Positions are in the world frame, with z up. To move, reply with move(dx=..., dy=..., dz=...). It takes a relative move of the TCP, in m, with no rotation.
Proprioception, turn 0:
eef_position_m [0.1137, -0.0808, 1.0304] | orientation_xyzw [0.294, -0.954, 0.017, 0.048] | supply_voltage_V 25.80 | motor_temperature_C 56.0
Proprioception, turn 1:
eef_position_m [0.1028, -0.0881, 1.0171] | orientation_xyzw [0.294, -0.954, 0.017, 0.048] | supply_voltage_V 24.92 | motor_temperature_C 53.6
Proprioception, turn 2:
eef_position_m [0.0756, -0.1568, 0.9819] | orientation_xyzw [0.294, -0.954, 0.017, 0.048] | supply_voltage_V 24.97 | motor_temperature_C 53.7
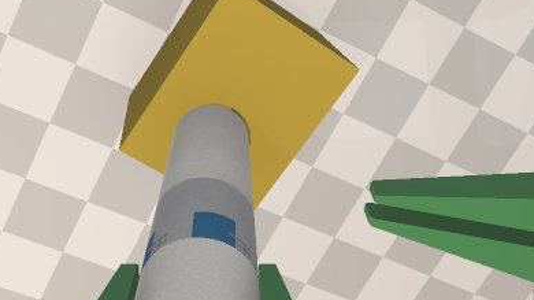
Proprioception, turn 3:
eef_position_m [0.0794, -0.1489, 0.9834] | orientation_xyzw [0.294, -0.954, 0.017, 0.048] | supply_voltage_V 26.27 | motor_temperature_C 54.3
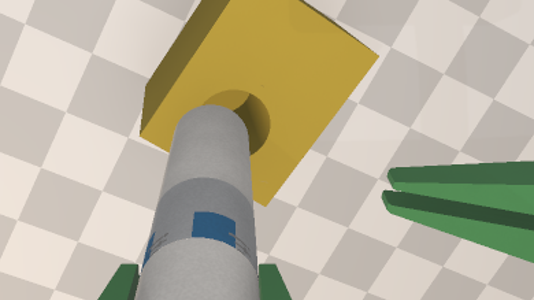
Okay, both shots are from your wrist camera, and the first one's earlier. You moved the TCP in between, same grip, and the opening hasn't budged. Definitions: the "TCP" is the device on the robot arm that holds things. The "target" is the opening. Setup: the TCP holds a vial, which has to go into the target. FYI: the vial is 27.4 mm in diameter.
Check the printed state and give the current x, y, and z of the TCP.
[0.0794, -0.1489, 0.9834]

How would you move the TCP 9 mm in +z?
move(dx=0.0000, dy=0.0000, dz=0.0090)

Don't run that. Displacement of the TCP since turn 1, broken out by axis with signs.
[-0.0234, -0.0608, -0.0337]
